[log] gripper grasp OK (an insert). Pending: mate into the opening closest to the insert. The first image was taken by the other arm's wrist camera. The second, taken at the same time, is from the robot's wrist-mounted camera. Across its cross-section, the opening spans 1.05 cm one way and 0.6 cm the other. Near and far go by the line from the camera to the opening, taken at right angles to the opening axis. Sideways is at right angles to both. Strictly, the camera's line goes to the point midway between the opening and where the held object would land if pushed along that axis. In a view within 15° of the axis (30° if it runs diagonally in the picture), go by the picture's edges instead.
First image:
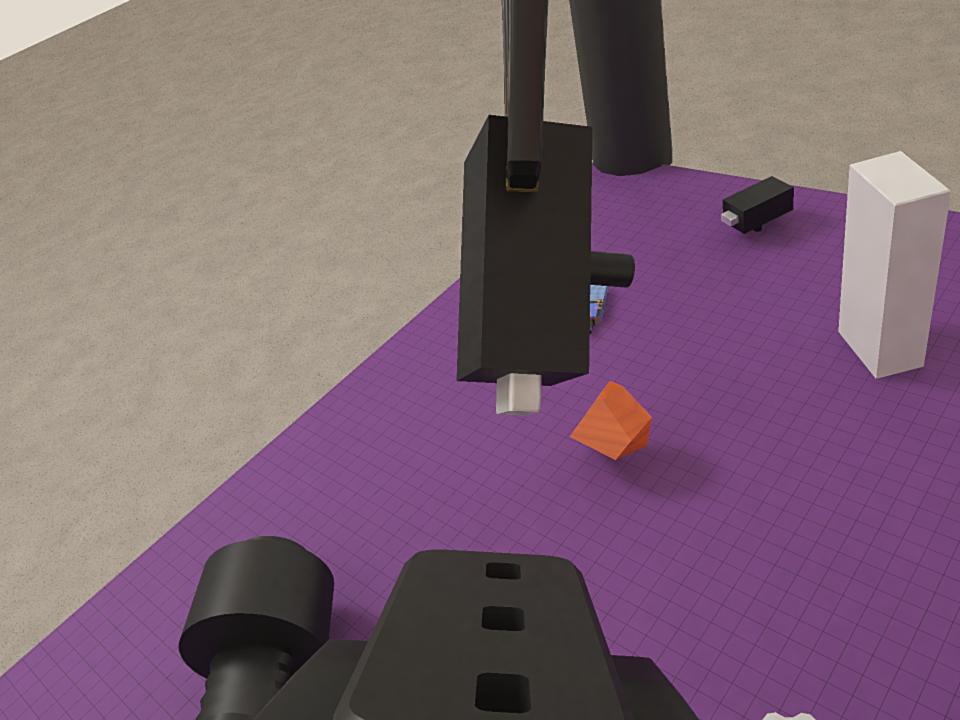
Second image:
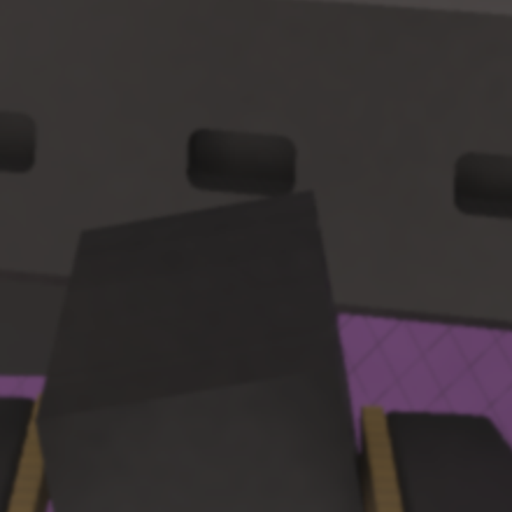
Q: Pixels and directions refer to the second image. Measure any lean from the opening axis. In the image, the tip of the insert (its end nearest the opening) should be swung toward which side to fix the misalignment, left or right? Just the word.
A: right
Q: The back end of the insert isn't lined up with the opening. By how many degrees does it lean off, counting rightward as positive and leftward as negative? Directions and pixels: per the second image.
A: +7.2°
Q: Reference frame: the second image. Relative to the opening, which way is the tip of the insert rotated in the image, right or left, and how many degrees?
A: Left, 7.2 degrees
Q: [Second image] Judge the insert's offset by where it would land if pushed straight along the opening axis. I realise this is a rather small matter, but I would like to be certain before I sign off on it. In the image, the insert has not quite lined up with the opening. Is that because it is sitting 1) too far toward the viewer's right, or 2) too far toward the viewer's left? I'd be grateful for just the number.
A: 1
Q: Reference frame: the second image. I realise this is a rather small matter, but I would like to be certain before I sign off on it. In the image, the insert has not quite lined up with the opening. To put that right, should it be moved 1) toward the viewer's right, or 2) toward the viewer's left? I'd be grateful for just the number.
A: 2
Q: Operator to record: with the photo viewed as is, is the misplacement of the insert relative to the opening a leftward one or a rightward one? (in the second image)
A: Rightward
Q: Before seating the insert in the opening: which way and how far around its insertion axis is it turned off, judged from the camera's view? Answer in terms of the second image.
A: counterclockwise 13.0°
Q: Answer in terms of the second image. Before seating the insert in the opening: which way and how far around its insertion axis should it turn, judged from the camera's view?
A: clockwise 13.0°
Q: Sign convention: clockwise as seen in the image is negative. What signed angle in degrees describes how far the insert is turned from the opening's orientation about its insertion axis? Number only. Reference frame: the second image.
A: 13.0
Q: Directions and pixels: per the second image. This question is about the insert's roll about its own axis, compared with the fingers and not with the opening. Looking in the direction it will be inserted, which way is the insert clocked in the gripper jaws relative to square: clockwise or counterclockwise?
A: Counterclockwise
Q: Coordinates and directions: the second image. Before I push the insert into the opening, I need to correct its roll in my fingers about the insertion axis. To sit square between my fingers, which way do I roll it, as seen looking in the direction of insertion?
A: Clockwise
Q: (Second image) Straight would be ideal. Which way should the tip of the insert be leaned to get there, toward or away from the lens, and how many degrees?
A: Toward the lens, 4.1°
